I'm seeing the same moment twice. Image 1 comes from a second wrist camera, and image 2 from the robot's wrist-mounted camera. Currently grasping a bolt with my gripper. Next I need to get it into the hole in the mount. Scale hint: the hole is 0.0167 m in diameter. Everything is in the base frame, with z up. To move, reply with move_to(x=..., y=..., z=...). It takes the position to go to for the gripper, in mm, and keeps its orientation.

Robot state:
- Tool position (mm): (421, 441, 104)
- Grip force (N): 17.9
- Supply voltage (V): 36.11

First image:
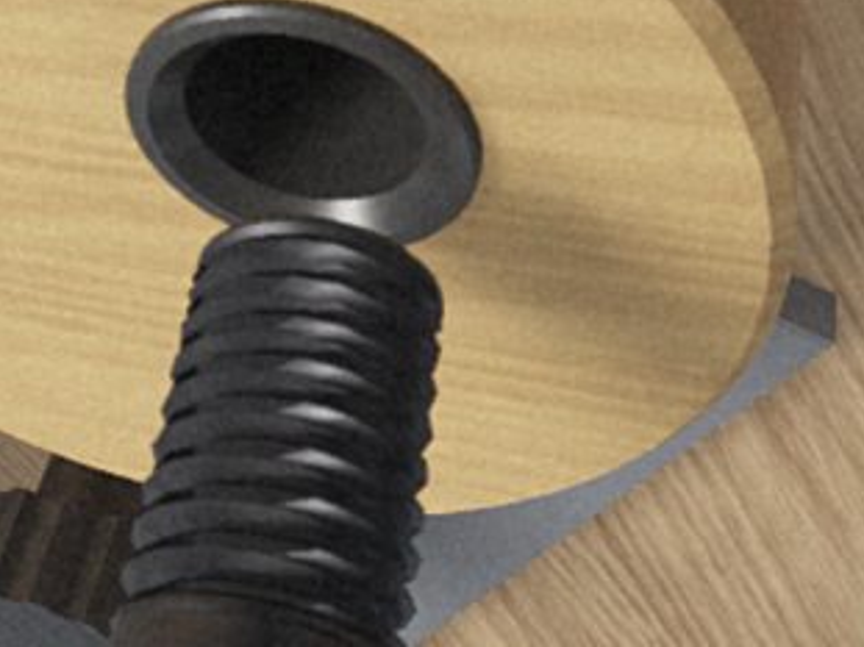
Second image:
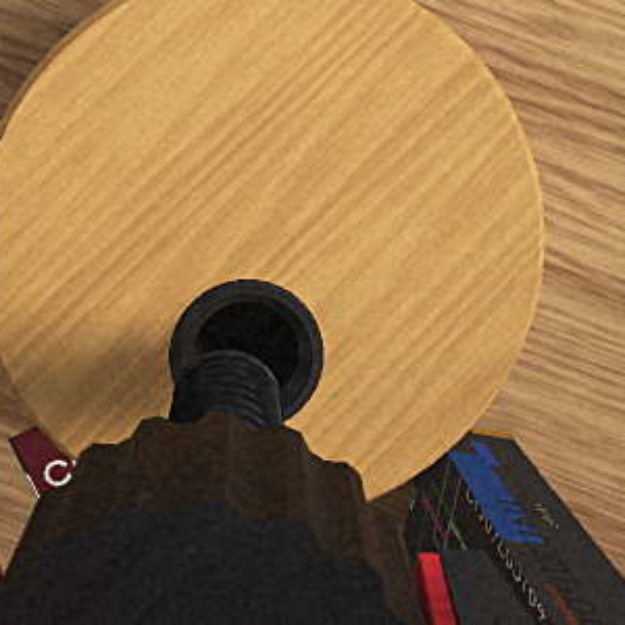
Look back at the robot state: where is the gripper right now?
(421, 441, 104)
